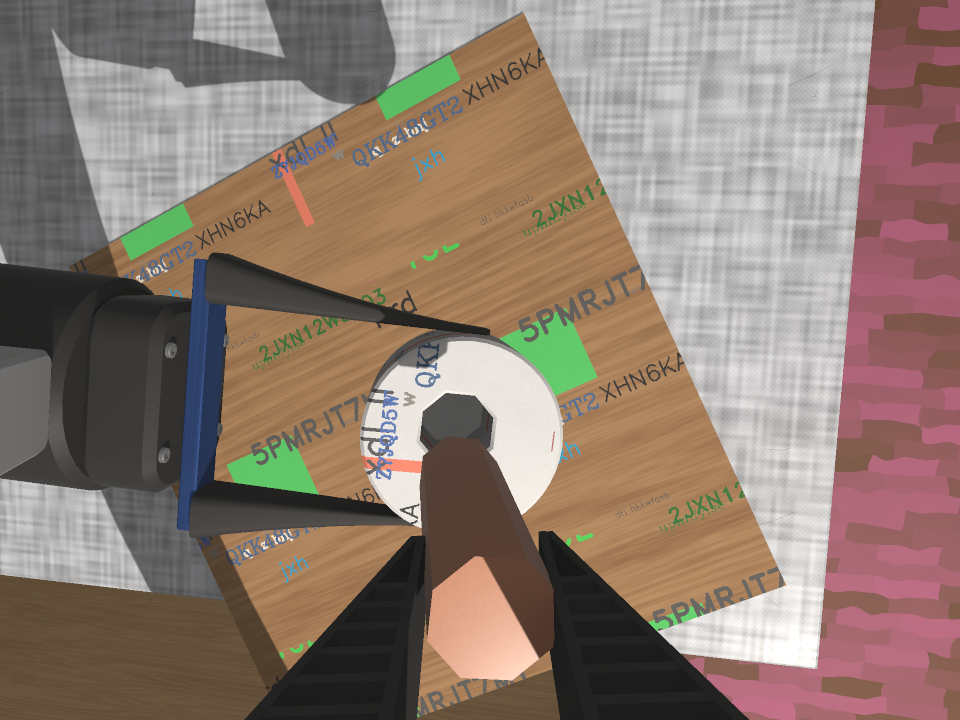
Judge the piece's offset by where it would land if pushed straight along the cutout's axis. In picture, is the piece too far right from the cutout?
No
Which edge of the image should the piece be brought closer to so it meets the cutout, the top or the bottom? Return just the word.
top
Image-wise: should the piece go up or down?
Up
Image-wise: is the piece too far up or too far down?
Too far down
